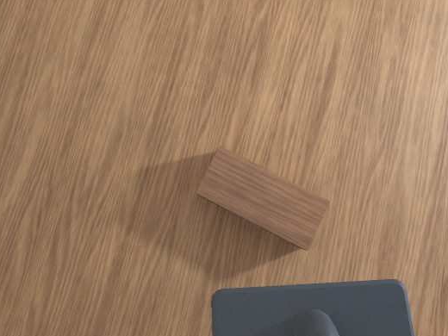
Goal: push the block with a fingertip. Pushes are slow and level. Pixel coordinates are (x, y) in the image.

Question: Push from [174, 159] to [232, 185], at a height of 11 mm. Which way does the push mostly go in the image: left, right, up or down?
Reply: right

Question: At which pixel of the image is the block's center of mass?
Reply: [260, 197]

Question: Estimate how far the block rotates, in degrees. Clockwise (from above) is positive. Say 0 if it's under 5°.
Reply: 0
